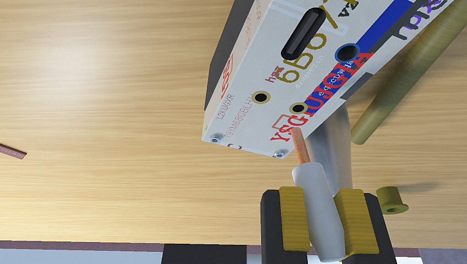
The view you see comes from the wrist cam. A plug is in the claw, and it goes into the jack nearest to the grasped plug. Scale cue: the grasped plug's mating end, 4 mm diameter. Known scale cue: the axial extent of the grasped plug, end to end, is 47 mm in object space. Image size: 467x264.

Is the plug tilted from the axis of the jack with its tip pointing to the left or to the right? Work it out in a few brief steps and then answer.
Tip at [295, 129]
30 mm back along its center line: [316, 202]
If it were straight, that would be at [304, 203]
The difference has a component of 11.7 px to the right
At about 3.2 px/mm, that's 11.7 / 3.2 = 3.7 mm
Its back end leans asin(3.7 / 30) = 7° that way, so its tip points to the left
So: Left
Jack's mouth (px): [298, 108]
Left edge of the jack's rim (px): [292, 109]
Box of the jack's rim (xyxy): [292, 104, 304, 112]
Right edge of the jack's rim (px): [304, 107]
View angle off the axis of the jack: 50°
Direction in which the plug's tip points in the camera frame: [-0.09, -0.80, 0.60]
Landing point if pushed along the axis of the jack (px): [292, 108]
